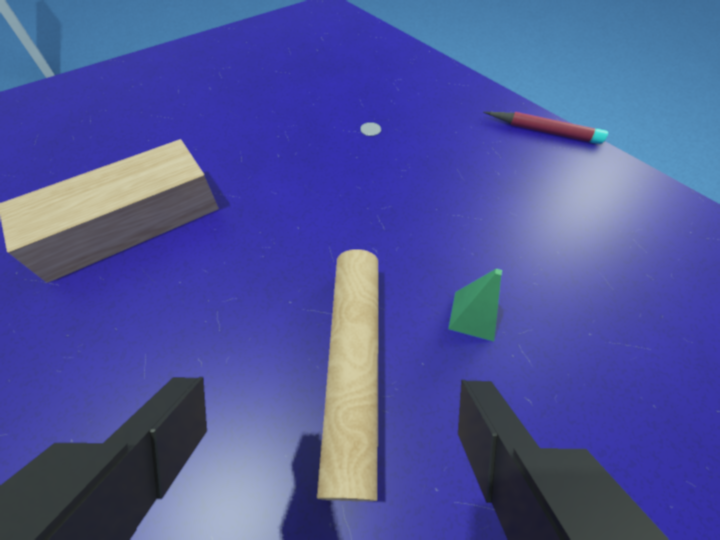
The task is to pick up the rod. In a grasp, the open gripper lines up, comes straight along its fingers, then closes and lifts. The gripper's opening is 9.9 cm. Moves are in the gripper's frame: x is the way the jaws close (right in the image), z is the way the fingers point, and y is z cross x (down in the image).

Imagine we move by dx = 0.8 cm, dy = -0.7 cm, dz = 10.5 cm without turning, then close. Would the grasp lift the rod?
No.

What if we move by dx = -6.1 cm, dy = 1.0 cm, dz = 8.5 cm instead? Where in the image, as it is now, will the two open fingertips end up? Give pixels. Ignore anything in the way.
(164, 344) and (323, 346)

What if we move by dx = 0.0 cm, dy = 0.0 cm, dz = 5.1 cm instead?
(245, 351) and (433, 354)

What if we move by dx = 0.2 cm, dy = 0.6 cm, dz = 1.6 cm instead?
(226, 397) and (453, 400)

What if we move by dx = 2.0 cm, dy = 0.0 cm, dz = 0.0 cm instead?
(257, 404) and (510, 407)
